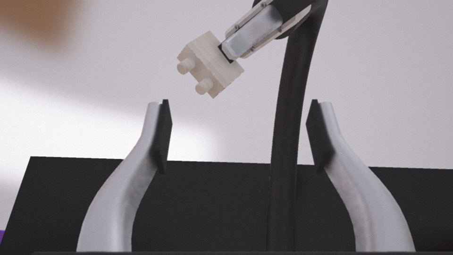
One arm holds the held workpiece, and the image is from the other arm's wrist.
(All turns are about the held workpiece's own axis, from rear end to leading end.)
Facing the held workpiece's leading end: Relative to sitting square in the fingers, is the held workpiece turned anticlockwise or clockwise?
Anticlockwise
